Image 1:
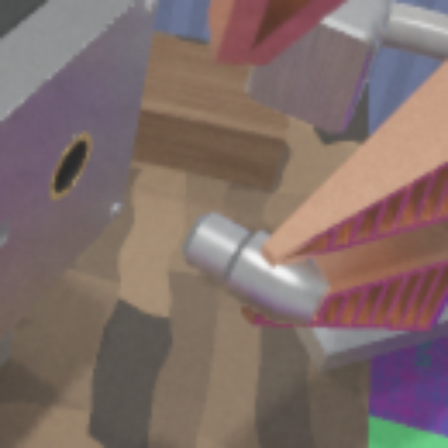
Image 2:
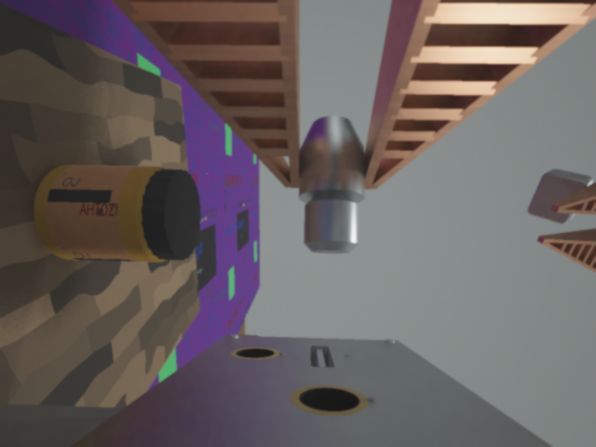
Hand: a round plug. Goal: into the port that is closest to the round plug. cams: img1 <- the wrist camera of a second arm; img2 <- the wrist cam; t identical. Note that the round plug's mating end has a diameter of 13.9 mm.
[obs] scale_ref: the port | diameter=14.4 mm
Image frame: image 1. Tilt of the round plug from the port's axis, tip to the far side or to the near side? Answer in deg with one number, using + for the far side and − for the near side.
0.0
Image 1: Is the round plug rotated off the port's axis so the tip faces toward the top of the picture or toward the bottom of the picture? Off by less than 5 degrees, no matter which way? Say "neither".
neither
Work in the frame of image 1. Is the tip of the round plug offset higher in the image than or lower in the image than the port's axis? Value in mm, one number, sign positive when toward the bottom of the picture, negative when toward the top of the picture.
-0.1
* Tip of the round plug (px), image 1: [193, 234]
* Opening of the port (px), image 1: [70, 166]
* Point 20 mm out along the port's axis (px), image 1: [139, 204]
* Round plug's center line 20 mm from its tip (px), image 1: [266, 275]
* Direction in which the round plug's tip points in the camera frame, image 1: [-0.79, -0.47, 0.39]
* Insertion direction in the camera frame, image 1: [-0.79, -0.47, 0.39]
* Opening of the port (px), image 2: [329, 398]
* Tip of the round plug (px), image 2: [330, 252]
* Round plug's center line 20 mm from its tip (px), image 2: [331, 176]
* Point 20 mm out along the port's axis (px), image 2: [329, 312]
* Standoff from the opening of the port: 34.9 mm
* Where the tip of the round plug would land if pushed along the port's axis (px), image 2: [329, 398]
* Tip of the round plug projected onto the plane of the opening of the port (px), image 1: [70, 166]
